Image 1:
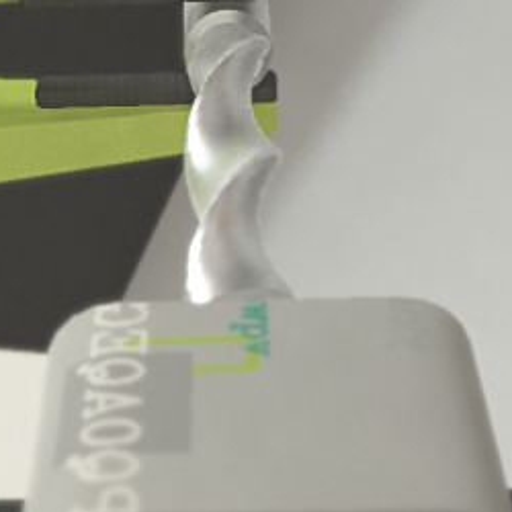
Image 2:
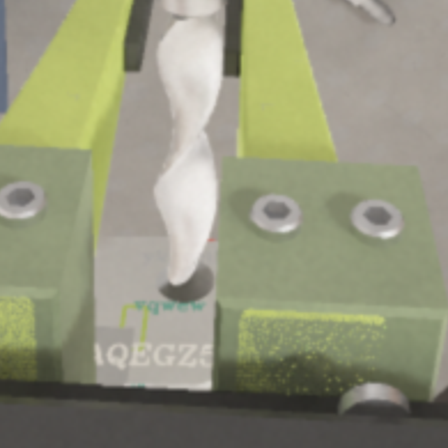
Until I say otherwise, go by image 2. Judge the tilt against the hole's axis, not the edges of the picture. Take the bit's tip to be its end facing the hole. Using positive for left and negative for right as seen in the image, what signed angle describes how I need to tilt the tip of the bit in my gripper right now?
-3°
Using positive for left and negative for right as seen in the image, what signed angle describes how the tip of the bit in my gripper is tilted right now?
3°
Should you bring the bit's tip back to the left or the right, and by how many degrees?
The right, 3°
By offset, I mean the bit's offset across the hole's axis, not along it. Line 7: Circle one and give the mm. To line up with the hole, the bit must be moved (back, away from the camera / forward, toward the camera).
Back, away from the camera, 7 mm
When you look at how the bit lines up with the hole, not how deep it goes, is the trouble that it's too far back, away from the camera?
No
